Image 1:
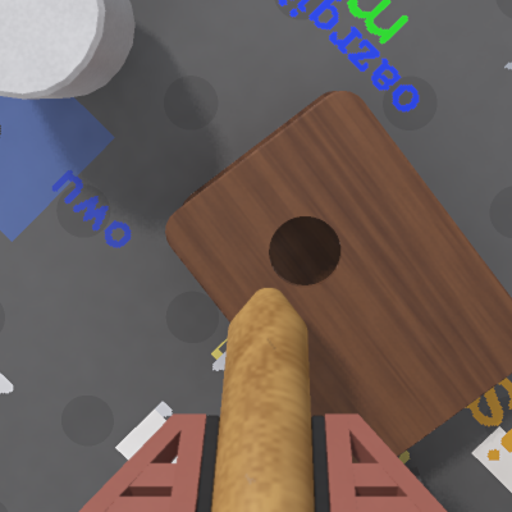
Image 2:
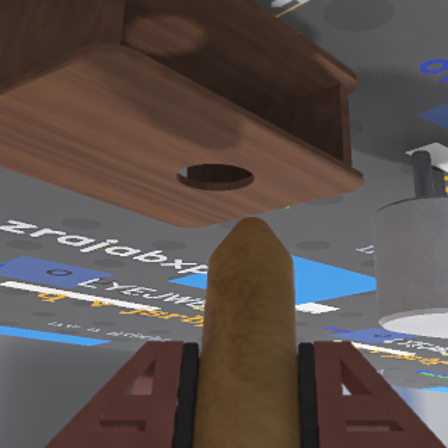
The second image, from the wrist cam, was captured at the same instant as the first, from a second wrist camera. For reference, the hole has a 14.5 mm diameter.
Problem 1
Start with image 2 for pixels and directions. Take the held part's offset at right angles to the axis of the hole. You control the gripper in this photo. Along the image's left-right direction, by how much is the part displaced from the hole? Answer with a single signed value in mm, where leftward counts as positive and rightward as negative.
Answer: -7 mm

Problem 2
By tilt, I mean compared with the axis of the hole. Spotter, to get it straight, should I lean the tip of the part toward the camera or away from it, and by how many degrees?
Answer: Toward the camera, 27.8°

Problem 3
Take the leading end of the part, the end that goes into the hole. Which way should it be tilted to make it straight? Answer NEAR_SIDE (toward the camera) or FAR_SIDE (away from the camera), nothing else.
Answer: NEAR_SIDE

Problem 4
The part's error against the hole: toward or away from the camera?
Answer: Toward

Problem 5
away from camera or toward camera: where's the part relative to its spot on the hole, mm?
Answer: toward camera, 7 mm

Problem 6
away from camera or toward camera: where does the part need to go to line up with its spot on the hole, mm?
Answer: away from camera, 7 mm
